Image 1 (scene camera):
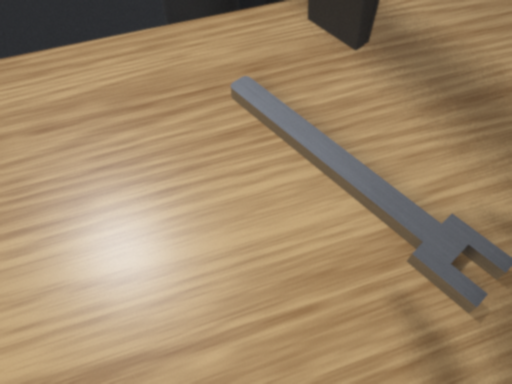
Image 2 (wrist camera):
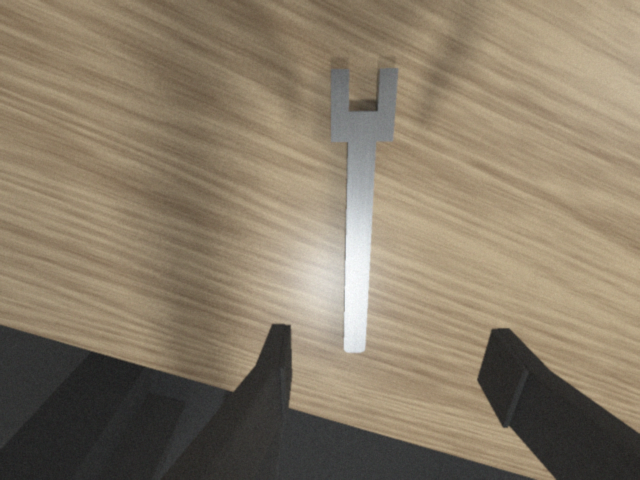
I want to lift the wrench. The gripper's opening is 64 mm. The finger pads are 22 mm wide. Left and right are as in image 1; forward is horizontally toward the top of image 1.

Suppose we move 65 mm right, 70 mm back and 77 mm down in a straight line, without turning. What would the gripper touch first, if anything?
Nothing
